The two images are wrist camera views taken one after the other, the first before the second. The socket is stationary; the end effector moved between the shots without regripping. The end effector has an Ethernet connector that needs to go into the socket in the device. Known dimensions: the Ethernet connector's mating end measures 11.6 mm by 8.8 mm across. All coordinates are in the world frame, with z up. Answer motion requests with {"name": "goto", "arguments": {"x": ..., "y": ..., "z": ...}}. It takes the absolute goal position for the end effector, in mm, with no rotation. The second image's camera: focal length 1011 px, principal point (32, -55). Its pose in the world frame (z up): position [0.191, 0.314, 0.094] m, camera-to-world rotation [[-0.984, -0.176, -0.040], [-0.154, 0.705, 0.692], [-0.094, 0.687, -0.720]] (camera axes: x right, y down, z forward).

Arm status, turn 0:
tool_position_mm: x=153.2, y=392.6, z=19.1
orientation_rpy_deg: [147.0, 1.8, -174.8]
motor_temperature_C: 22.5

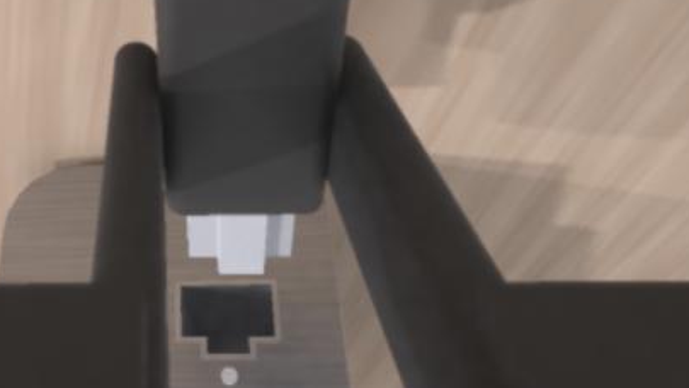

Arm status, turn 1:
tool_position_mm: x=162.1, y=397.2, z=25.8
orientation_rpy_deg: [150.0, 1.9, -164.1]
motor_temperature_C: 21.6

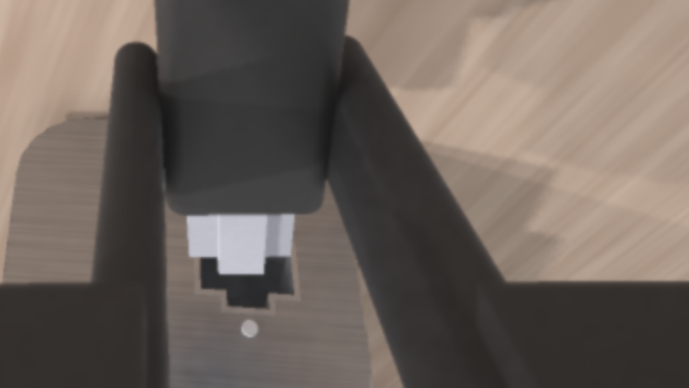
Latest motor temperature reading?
21.6 C
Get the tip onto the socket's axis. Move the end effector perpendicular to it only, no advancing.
{"name": "goto", "arguments": {"x": 159.4, "y": 396.7, "z": 21.8}}
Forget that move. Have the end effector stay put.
{"name": "goto", "arguments": {"x": 162.1, "y": 397.2, "z": 25.8}}
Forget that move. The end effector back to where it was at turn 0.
{"name": "goto", "arguments": {"x": 153.2, "y": 392.6, "z": 19.1}}
